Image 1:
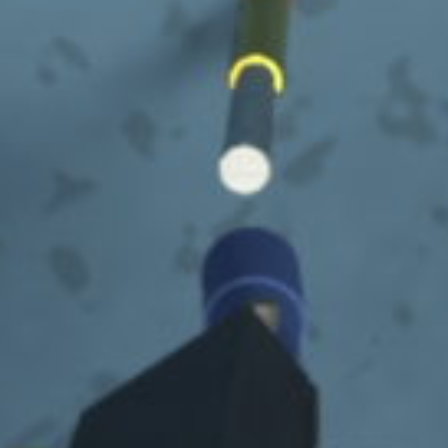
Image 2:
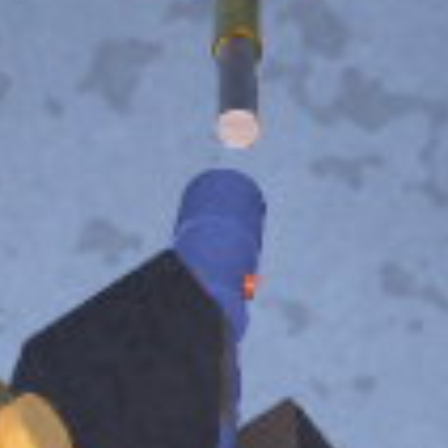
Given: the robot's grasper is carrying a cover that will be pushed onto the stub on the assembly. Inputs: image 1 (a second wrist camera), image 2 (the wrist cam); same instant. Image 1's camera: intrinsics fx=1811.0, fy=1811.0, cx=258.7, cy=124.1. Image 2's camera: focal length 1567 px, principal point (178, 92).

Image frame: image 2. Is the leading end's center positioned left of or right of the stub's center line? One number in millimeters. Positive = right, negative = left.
-1.7
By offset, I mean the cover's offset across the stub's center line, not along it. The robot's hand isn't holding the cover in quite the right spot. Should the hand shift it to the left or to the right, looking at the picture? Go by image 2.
It should shift it to the right.
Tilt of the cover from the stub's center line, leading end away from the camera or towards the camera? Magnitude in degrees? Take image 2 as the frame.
1° towards
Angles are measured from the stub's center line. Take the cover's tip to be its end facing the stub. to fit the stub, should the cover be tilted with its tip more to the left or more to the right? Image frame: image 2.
left
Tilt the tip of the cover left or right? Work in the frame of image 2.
Left
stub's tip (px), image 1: (244, 169)
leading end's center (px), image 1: (250, 271)
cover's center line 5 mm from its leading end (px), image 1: (252, 292)
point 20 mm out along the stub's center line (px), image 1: (234, 246)
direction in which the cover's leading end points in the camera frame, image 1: [-0.03, -0.33, 0.94]
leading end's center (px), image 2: (223, 206)
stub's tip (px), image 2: (238, 128)
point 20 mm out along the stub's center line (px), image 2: (238, 194)
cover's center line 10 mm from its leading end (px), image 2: (215, 247)
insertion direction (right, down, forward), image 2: [0.03, -0.34, 0.94]
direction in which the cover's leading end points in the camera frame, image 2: [0.10, -0.36, 0.93]
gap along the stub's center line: 24.5 mm
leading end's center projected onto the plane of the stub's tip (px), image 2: (224, 124)
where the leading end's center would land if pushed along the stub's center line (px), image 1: (260, 174)
